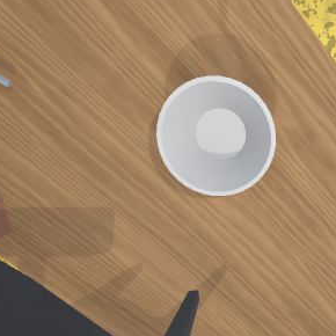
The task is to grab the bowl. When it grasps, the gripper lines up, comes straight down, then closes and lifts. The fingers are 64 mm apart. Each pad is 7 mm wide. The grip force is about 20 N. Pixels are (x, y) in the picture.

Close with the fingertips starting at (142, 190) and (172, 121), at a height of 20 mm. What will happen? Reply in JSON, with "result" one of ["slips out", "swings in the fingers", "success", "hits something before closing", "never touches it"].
{"result": "hits something before closing"}
